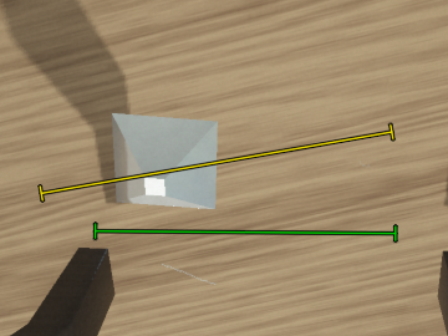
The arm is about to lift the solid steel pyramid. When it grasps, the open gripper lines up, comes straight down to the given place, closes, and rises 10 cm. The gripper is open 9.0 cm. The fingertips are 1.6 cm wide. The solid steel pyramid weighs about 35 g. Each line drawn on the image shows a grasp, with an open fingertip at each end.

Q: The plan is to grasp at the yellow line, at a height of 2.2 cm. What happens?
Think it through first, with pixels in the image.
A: Open fingertips: (41, 193) and (391, 131)
Way in: clear.
Between the pads: nothing. They close 0.9 cm short of it.
Answer: The fingers miss it, and close on air.
